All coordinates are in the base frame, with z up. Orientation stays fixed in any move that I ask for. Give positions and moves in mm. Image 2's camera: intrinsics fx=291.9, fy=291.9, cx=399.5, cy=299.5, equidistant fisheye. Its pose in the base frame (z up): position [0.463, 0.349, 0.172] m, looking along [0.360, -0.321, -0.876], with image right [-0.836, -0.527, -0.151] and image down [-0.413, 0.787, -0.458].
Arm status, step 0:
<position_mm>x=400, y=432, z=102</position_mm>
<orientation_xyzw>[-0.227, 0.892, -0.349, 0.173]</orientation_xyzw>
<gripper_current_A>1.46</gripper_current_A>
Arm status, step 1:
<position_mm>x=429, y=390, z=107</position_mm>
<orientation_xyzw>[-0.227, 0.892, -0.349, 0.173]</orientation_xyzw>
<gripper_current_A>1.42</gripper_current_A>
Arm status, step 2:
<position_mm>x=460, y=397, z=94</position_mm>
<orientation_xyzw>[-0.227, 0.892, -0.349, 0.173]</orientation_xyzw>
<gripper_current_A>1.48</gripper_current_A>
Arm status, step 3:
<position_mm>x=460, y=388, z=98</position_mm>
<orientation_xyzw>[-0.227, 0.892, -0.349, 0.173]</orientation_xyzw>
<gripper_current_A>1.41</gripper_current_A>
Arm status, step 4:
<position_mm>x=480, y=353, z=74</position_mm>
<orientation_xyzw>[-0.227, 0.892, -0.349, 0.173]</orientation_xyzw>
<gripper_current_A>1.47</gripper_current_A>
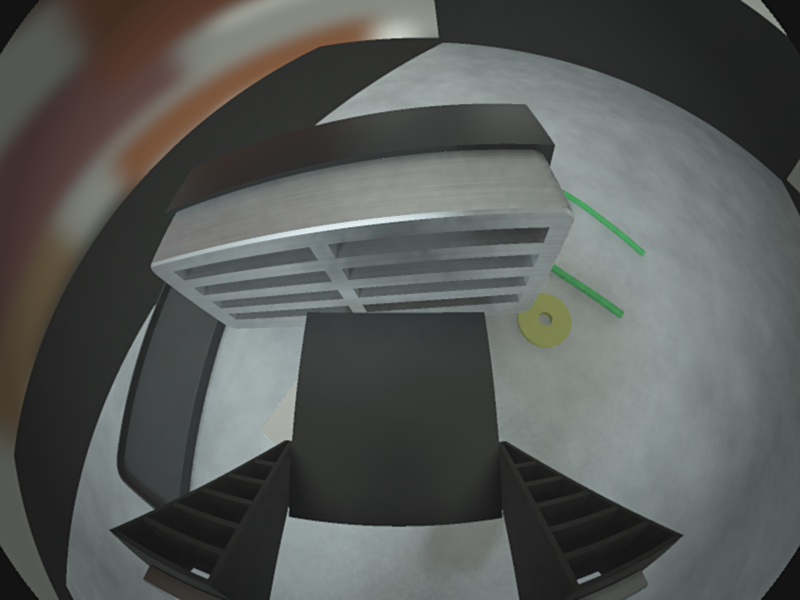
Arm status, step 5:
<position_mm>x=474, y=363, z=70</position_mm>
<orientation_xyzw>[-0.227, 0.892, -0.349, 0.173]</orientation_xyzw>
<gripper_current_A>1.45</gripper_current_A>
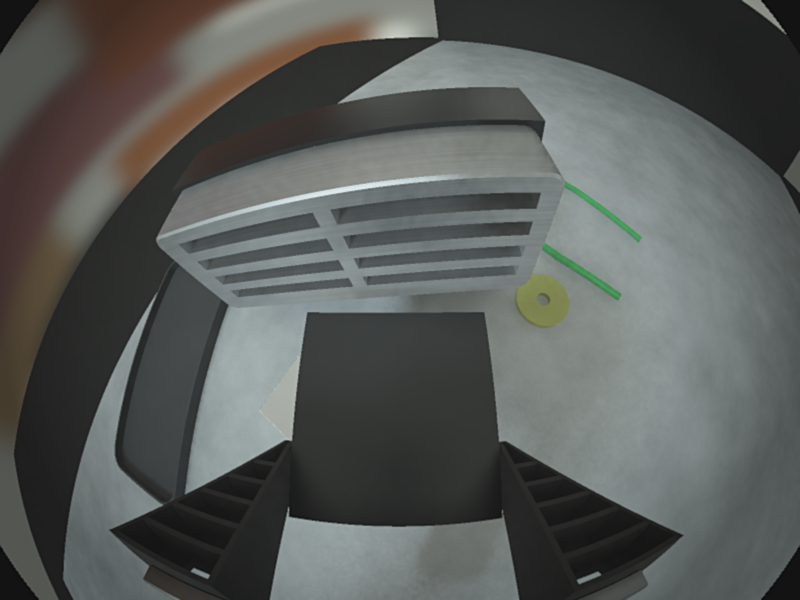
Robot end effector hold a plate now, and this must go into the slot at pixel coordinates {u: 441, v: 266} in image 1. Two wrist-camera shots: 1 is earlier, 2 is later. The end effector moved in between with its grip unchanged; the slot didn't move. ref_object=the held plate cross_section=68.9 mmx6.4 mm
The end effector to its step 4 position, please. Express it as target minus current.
x=6, y=-10, z=4

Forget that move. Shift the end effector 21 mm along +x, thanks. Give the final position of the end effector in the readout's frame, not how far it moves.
x=495, y=363, z=70
